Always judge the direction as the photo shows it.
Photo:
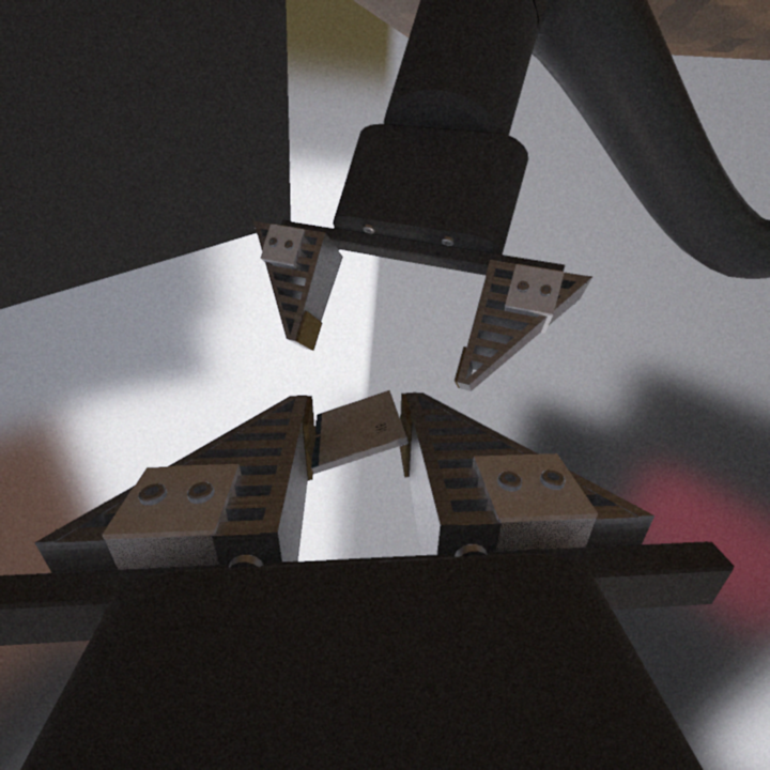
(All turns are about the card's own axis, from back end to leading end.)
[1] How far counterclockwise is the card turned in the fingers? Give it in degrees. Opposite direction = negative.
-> 17
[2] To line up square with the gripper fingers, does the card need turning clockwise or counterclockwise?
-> clockwise
